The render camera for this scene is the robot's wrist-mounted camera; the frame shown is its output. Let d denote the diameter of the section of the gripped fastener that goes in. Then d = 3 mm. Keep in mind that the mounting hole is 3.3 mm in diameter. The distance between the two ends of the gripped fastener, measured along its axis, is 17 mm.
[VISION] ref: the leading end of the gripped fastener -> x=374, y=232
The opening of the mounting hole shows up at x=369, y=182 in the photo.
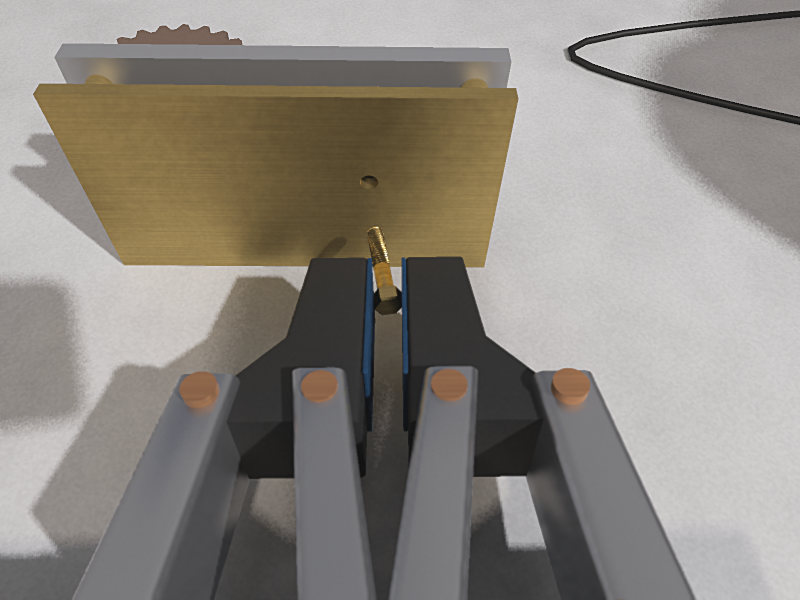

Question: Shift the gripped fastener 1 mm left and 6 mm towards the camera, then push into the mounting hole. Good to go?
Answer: No. Tilt the gripped fastener's tail end 9 deg left, pivoting on its leading end. Then make that move, and slide it straight in.
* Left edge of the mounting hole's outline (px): x=360, y=182
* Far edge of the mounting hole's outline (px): x=369, y=189
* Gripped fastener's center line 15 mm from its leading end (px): x=387, y=297
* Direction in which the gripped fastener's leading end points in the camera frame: [-0.16, -0.78, 0.60]
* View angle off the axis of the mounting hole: 42 deg
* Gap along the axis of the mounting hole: 6 mm
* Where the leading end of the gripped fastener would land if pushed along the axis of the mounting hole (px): x=375, y=207
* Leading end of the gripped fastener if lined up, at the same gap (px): x=368, y=207
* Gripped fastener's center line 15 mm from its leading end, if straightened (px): x=373, y=298
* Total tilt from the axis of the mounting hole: 9 deg
